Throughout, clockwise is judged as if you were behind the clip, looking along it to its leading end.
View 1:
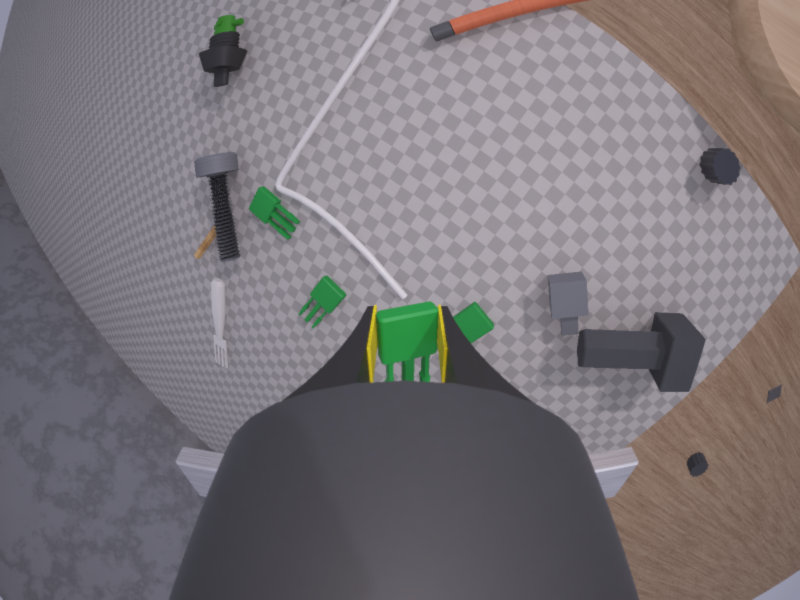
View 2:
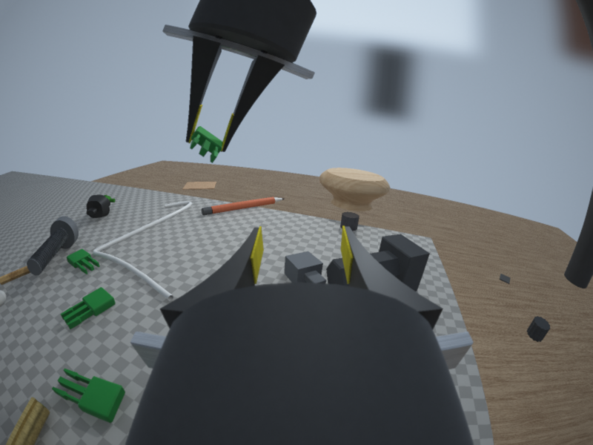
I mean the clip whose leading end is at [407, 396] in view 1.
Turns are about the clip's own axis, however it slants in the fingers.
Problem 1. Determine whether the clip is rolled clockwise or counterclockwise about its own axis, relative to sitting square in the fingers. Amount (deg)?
counterclockwise, 20°

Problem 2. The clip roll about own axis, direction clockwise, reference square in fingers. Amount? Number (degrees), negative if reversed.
-20

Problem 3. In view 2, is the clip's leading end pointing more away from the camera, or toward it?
toward
